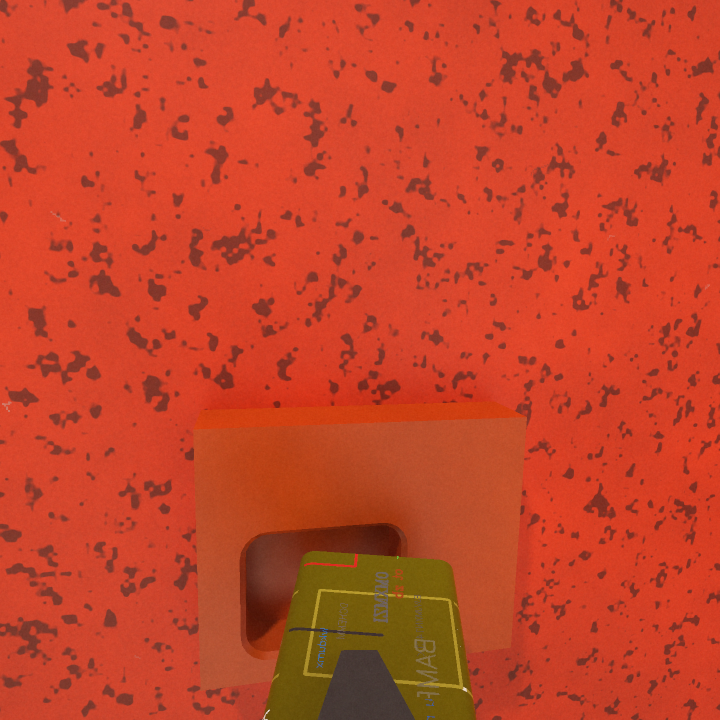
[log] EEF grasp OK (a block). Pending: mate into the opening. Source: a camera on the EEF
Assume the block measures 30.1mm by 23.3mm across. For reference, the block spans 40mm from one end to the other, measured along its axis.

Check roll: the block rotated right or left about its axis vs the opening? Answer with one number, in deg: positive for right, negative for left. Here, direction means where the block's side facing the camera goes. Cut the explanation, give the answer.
0
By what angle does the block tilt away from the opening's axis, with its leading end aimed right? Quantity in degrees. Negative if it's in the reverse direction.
18
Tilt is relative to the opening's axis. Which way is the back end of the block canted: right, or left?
It's canted left.
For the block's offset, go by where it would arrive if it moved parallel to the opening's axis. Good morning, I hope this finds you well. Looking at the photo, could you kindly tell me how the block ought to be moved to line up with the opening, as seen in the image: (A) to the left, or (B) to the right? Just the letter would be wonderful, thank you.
A
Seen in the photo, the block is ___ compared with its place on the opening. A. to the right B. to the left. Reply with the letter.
A
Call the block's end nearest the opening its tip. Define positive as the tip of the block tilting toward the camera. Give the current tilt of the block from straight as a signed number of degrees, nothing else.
7
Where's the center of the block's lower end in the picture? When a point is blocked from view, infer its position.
(374, 601)
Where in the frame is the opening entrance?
(326, 591)
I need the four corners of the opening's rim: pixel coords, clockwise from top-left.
(244, 538), (403, 525), (399, 638), (246, 658)
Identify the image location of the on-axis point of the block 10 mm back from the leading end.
(372, 644)
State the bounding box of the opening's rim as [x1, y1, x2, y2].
[244, 525, 403, 658]
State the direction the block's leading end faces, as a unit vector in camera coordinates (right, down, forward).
[0.06, -0.33, 0.94]
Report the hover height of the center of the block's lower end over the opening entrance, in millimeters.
8.0 mm
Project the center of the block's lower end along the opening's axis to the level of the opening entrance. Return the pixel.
(366, 579)
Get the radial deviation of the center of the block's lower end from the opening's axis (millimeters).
8.9 mm
